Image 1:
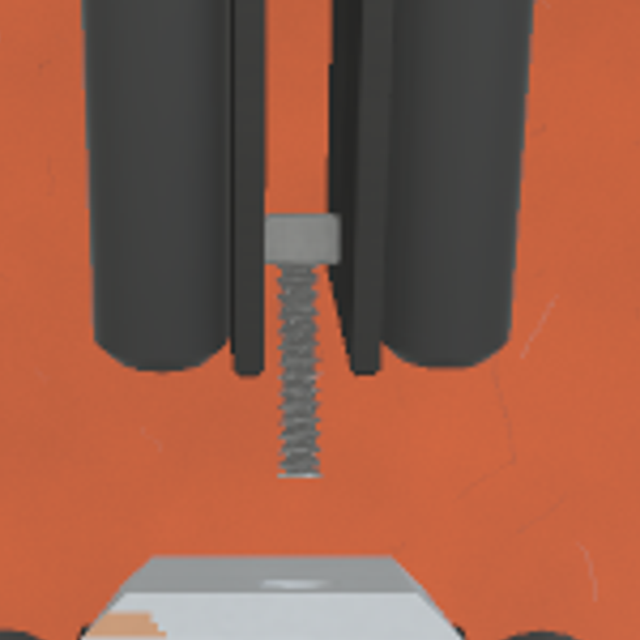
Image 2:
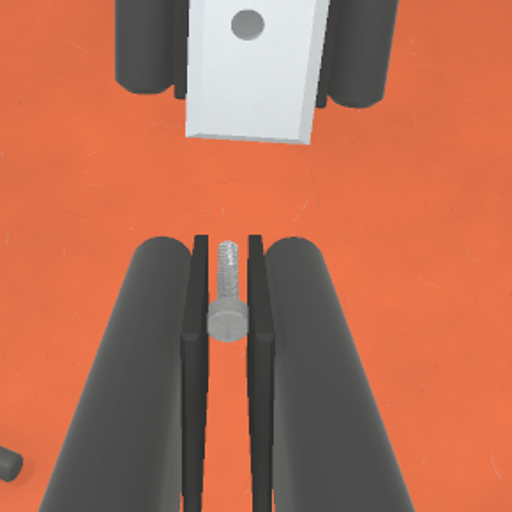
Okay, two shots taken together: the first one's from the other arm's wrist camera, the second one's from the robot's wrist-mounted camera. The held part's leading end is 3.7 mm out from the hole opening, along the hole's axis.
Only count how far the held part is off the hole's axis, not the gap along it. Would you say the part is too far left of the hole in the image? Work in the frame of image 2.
Yes
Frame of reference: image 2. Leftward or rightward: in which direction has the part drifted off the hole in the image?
Leftward
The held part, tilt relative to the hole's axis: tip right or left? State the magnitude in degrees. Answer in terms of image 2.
left, 1 degree
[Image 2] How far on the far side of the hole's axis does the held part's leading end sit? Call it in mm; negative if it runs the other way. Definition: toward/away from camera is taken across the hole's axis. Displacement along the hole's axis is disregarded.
32.9
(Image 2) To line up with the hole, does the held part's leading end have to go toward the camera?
yes
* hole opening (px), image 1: (299, 583)
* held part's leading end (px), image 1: (299, 477)
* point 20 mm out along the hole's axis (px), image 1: (301, 165)
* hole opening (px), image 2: (247, 25)
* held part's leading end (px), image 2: (228, 248)
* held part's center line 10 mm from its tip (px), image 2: (228, 294)
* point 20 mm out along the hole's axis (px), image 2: (247, 105)
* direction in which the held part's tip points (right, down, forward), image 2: [-0.02, -0.61, 0.79]
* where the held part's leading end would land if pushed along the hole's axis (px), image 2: (228, 232)
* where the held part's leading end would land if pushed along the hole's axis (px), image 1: (299, 535)
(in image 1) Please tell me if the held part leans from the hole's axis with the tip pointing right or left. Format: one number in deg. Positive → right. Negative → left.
1
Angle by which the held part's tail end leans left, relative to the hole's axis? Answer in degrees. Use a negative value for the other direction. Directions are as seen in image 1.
1
